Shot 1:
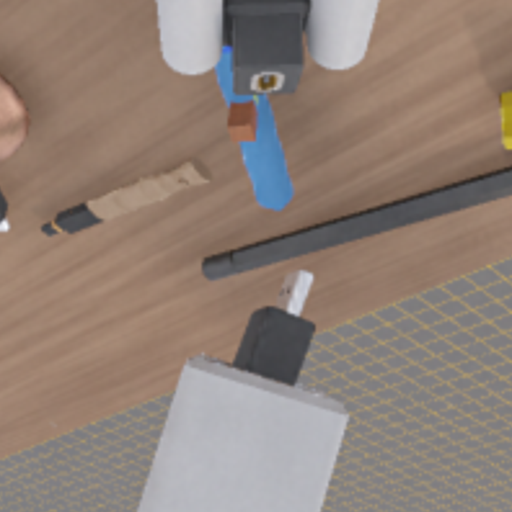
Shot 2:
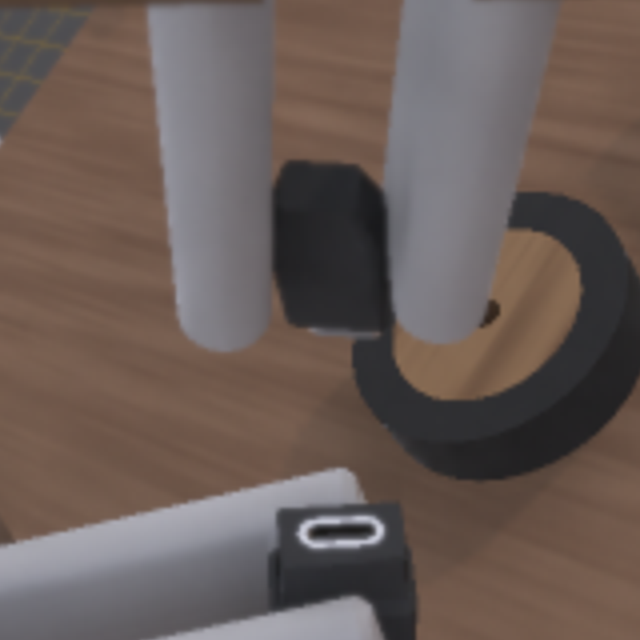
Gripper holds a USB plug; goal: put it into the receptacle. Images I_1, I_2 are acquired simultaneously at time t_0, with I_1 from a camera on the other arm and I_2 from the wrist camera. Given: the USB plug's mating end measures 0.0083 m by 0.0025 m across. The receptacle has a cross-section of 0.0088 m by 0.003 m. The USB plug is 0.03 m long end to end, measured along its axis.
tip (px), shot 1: x=300, y=274
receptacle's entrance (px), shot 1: x=267, y=82
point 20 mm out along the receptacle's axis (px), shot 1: x=273, y=211
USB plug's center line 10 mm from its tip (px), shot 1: x=277, y=335
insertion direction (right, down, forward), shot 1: [-0.05, -0.99, 0.11]
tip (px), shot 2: x=346, y=327
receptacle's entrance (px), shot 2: x=341, y=532
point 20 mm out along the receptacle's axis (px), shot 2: x=340, y=413
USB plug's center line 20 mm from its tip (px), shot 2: x=329, y=239
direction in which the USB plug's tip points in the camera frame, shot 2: [0.08, 0.27, 0.96]
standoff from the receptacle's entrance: 29.6 mm
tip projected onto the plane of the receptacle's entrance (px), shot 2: x=347, y=510
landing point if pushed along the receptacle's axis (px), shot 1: x=290, y=83
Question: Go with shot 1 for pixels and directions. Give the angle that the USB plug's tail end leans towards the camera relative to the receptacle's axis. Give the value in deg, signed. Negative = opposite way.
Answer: 9
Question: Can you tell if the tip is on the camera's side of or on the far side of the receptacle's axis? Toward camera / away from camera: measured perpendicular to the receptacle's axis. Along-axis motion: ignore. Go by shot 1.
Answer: far side
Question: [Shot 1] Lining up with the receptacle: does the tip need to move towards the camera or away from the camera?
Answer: towards
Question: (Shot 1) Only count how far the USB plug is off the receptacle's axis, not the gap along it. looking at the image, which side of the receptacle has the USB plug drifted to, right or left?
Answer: right
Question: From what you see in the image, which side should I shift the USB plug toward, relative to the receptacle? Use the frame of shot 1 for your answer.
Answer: The left
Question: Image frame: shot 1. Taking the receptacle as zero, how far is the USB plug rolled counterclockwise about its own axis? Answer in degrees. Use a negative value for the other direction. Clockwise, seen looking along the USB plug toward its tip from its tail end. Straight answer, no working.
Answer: -12
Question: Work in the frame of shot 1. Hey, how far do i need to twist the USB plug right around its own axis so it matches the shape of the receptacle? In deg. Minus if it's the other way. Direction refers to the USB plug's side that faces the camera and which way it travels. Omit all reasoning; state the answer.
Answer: -12
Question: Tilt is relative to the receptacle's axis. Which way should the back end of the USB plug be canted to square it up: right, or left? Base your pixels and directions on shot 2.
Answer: It should be canted right.
